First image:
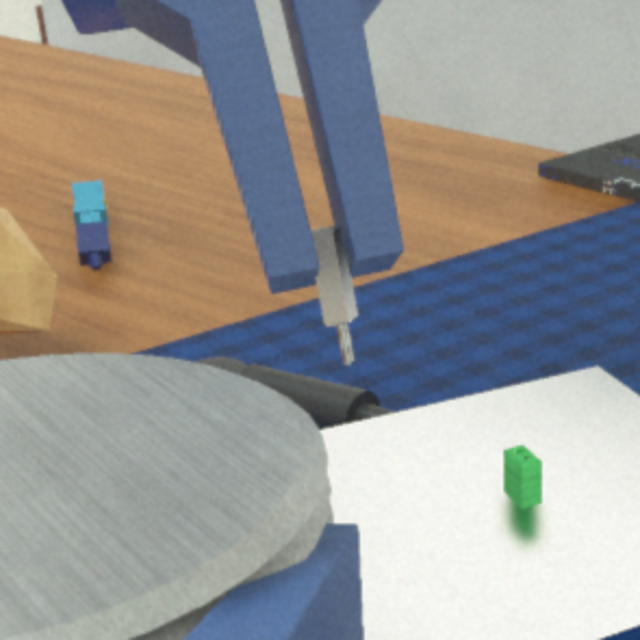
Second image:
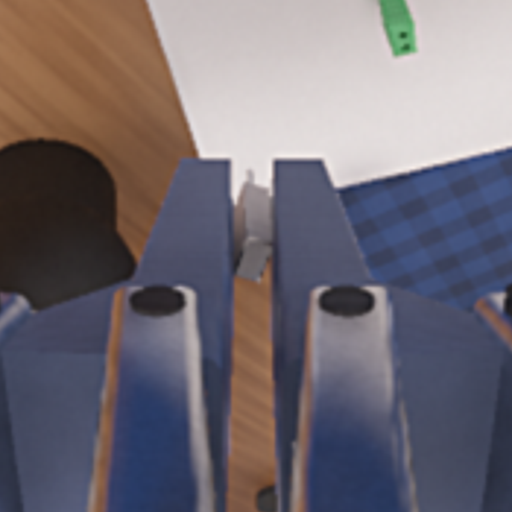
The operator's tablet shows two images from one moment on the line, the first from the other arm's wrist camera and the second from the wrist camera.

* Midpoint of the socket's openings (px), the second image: [404, 41]
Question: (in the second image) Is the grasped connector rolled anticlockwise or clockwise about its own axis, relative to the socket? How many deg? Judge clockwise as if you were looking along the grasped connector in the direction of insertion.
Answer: Can't tell exactly from this view: somewhere between 60° clockwise and 24° clockwise. A closer look or another angle would help.
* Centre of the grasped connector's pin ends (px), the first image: [349, 362]
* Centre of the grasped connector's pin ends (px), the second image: [247, 179]
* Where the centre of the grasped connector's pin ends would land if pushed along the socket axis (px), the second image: [231, 76]
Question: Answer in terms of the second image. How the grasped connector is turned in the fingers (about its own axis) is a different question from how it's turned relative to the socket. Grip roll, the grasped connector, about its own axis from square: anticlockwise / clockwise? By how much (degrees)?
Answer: Hard to tell from this view: somewhere between 44° clockwise and 8° clockwise. A closer look or another angle would help.
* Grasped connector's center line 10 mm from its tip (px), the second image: [250, 218]
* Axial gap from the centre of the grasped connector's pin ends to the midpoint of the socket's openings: 22 mm
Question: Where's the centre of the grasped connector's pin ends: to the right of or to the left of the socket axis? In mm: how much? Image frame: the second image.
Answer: 27 mm left
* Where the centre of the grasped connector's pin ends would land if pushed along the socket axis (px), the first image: [359, 493]
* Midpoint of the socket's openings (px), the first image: [522, 454]
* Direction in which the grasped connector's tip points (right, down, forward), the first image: [0.13, 0.97, 0.22]
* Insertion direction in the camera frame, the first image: [-0.02, 0.89, 0.45]
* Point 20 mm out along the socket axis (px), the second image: [437, 129]
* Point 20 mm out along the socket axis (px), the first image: [521, 341]
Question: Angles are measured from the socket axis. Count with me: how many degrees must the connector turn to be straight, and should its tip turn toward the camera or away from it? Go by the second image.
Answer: 16 degrees, toward the camera.
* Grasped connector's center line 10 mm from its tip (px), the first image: [336, 294]
